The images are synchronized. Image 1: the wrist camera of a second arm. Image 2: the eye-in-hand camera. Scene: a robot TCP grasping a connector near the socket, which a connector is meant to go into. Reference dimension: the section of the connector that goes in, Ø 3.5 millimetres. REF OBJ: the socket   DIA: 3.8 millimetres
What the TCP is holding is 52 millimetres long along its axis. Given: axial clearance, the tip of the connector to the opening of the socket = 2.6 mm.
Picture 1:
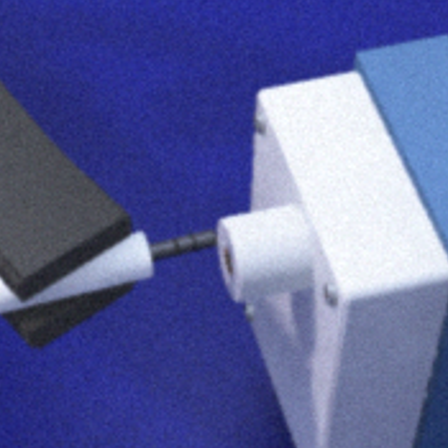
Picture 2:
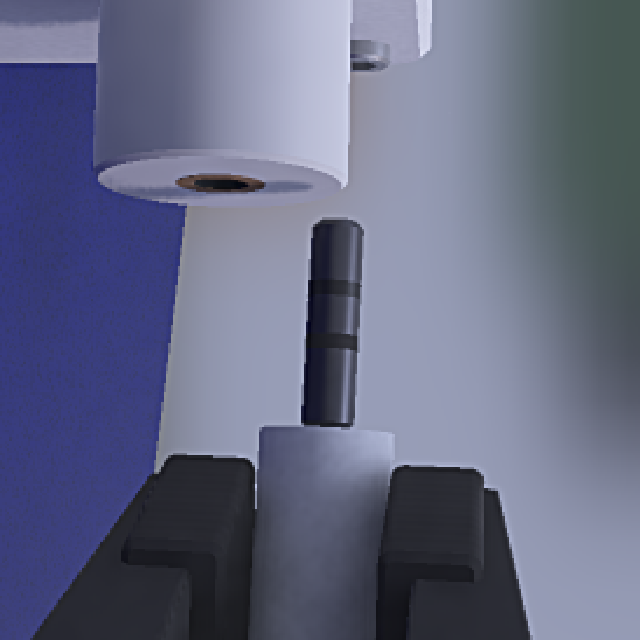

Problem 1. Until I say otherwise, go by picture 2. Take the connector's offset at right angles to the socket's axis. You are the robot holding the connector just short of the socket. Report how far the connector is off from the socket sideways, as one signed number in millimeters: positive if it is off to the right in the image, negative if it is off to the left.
+7.9 mm
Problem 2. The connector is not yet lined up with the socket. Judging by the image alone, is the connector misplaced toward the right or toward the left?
Toward the right
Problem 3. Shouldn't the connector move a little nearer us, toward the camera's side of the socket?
No
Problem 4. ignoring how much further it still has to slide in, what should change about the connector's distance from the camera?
make it farther
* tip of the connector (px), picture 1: [216, 237]
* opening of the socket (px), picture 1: [228, 261]
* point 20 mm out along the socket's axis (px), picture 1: [131, 281]
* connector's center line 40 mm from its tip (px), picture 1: [16, 285]
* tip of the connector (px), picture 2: [338, 221]
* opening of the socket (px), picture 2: [220, 183]
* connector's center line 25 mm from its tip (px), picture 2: [317, 602]
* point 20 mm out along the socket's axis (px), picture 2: [211, 483]
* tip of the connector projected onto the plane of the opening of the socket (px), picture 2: [339, 183]
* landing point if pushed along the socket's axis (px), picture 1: [229, 234]
